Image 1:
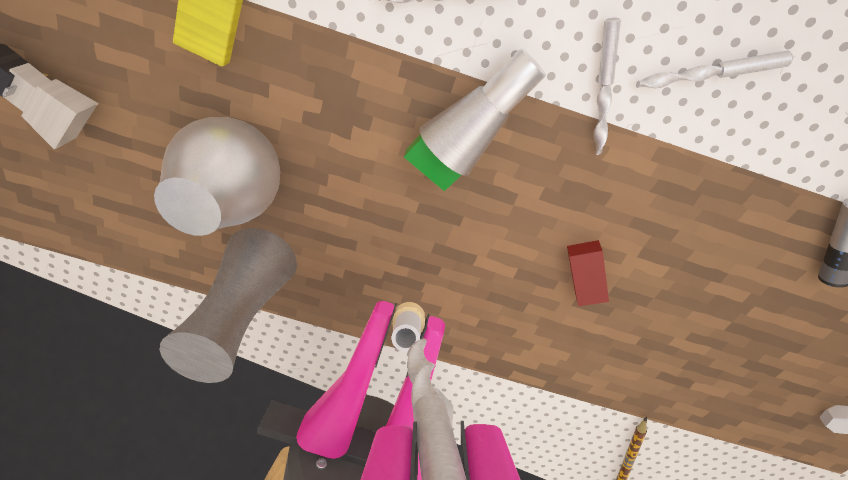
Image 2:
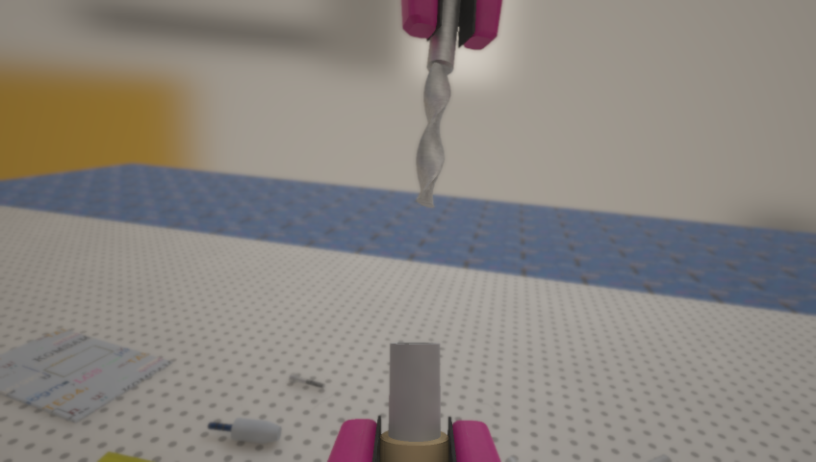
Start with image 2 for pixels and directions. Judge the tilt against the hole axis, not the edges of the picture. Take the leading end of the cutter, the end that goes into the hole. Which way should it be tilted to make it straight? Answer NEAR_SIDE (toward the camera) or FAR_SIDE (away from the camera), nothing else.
FAR_SIDE

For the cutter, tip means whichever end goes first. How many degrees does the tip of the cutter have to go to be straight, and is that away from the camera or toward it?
2°, away from the camera

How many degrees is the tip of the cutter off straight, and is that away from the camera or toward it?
2°, toward the camera

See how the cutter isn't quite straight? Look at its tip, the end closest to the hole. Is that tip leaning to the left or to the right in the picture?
Left

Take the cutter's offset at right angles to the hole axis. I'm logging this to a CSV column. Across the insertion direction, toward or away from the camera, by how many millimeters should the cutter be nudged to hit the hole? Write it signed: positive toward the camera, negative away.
9.3

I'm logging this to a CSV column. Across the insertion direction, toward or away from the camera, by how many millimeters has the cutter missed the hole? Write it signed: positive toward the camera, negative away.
-9.3

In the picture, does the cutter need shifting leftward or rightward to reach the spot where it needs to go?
It needs shifting leftward.

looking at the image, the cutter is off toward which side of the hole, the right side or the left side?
the right side

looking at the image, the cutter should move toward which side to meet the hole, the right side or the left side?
the left side
